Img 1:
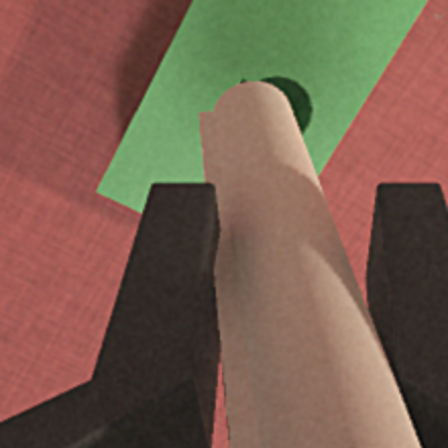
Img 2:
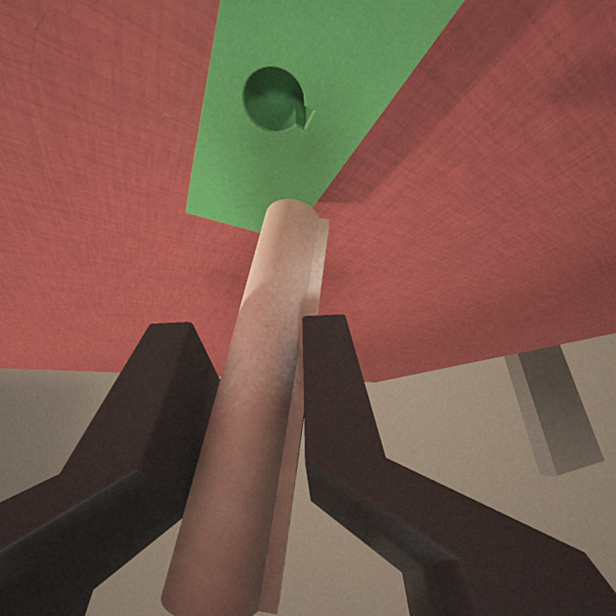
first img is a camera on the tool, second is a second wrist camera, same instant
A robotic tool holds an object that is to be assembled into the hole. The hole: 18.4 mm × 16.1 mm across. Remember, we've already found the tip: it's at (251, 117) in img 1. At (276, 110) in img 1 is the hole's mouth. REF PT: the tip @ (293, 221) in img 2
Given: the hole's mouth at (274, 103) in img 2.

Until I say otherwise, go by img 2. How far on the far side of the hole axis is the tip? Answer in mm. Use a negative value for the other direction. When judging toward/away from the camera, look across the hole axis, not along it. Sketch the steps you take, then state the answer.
Img 2: tip at (293, 221), hole at (274, 103)
Img 1: tip at (251, 117), hole at (276, 110)
Let g be the gap along the axis, d the offset away from img 2's camera, and s the offset to the right in img 2
s ≈ 4.4 mm
In img 2 it looks 24.6 mm out along the axis: 0.53 g + 0.85 d - 0.04 s = 24.6
In img 1 it looks 1.6 mm out along the axis: 0.36 g - 0.93 d - 0.01 s = 1.6
Solving: g = 30.6 mm, d = 10.1 mm
Final answer: +10.1

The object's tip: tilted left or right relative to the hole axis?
right

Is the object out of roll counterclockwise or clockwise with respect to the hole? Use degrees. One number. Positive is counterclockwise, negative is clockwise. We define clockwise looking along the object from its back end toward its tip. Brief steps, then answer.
Across its tip, its midline runs from (261, 218) to (324, 224)
Matched to the hole, that would run from (263, 206) to (320, 234)
So it's rolled about 29° counterclockwise
Final answer: +29

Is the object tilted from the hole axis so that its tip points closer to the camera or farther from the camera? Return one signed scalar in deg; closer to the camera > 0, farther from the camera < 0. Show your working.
If it were straight, the object would be seen about 51° from end-on
It's seen about 47° from end-on
Its back end leans 51 - 47 = 4° closer to the camera, so its tip points farther from the camera
Final answer: -4

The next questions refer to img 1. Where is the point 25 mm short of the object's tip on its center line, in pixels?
(271, 192)

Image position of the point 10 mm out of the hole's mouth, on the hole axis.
(275, 127)

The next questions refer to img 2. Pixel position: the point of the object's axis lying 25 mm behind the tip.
(275, 305)

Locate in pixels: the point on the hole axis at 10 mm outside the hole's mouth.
(274, 128)

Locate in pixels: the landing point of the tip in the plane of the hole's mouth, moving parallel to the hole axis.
(290, 138)

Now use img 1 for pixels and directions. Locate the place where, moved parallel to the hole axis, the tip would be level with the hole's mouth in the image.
(260, 67)
